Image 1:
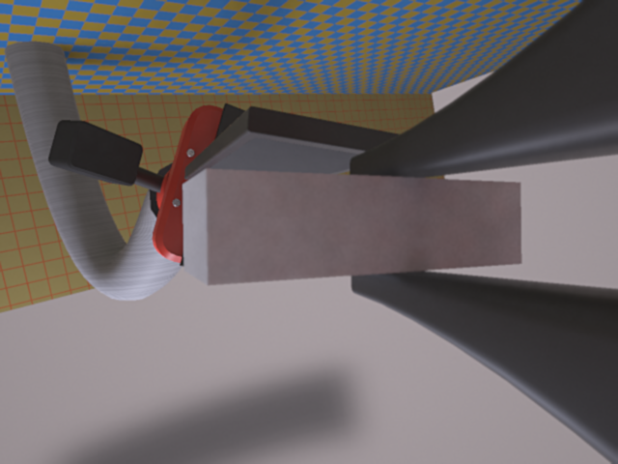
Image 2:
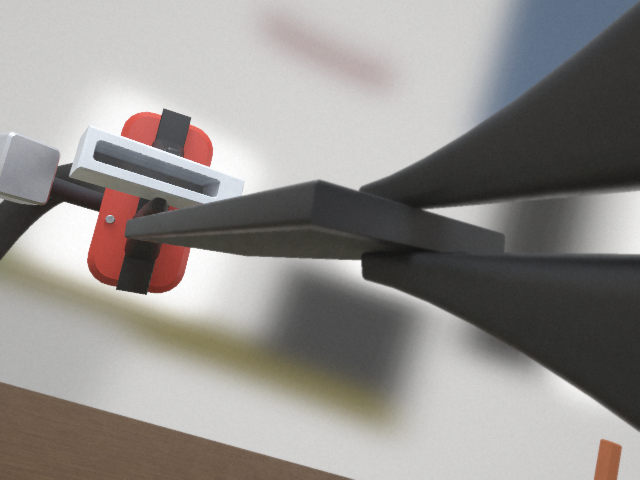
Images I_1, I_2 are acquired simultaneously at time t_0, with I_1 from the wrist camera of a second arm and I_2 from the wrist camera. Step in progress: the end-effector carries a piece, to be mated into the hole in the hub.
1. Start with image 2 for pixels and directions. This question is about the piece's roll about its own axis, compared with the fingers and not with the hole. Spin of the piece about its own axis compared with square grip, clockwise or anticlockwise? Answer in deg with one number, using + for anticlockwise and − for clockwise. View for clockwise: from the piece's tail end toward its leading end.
-11
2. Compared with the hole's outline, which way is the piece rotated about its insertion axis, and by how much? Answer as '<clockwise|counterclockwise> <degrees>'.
counterclockwise 5
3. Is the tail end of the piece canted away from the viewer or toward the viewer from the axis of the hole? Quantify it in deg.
0 degrees
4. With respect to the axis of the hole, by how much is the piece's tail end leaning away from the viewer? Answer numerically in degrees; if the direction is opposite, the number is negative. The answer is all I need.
0
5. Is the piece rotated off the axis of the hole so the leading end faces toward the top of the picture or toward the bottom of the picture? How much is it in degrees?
0 degrees
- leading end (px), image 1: (334, 133)
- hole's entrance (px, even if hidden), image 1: (312, 226)
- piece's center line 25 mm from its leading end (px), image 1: (301, 148)
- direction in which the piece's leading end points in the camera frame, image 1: [0.41, 0.00, -0.91]
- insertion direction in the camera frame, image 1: [0.41, 0.00, -0.91]
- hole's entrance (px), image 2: (161, 171)
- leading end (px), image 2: (192, 239)
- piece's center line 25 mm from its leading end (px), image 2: (216, 238)
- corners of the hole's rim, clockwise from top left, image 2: (97, 139), (220, 181), (216, 198), (92, 159)
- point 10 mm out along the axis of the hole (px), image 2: (168, 167)
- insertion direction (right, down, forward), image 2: [-0.58, 0.02, 0.81]
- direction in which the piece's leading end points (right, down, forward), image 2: [-0.59, 0.02, 0.81]
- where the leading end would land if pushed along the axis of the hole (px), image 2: (179, 239)
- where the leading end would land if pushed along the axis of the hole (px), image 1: (362, 121)
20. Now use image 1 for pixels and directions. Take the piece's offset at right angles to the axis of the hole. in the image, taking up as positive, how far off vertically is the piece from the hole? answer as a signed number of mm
+22.2 mm
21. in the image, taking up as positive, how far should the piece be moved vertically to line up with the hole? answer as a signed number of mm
-22.2 mm
